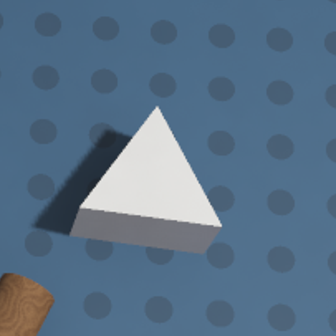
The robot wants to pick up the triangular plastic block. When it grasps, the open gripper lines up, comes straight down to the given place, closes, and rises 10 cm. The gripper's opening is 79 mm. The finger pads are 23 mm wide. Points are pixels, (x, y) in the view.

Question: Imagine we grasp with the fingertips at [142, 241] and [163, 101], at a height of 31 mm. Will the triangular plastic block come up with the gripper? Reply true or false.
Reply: true
